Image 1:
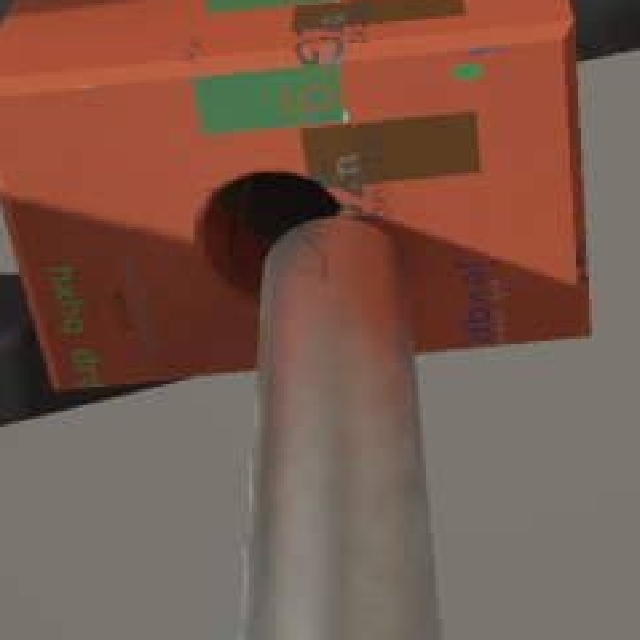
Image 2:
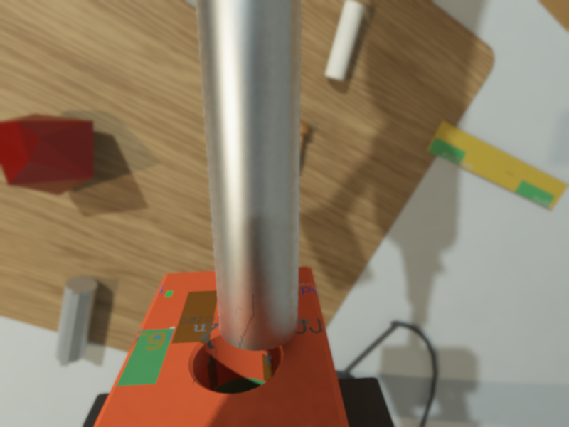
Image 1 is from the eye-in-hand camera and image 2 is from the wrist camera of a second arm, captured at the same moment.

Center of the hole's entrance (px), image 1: x=275, y=239
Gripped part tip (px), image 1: x=335, y=278
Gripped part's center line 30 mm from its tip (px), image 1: x=339, y=542
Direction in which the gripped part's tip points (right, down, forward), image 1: [-0.09, -0.50, 0.86]
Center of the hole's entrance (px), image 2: x=236, y=356
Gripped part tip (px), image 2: x=258, y=324
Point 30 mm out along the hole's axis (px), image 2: x=216, y=142
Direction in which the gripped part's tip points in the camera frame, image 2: [0.00, 0.94, 0.34]
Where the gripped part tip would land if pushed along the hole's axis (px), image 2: x=259, y=333
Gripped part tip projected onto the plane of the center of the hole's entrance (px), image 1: x=335, y=267
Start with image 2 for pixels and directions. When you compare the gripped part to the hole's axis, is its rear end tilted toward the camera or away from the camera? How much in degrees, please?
Away, 2°
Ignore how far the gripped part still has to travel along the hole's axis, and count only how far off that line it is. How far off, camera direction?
4 mm too far from the camera.
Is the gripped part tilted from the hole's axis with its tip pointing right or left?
Left
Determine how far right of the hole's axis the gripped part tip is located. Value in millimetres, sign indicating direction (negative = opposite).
4
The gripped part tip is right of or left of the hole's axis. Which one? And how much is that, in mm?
Right, 4 mm
